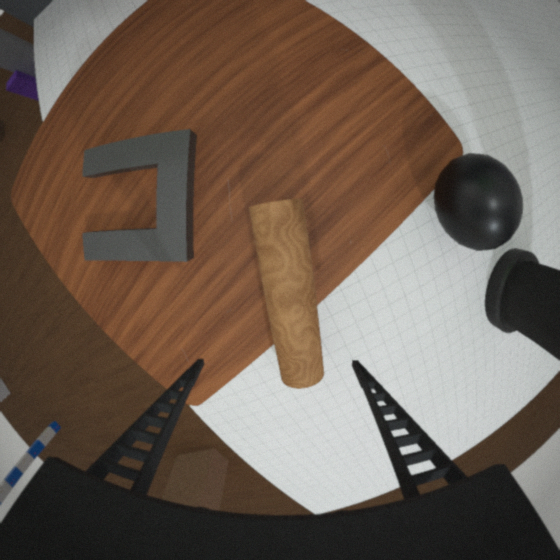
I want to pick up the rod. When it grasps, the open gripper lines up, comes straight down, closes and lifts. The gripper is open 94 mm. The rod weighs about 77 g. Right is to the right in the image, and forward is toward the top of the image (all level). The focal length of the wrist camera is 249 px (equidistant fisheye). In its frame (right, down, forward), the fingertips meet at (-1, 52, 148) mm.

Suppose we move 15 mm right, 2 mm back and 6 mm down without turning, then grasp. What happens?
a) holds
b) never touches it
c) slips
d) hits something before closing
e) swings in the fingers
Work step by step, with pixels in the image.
Open fingertips: (228, 360) and (369, 358)
Their height above the table: 46 mm
Way in: clear.
Between the pads: nothing. They close 11 mm short of it.
Answer: b
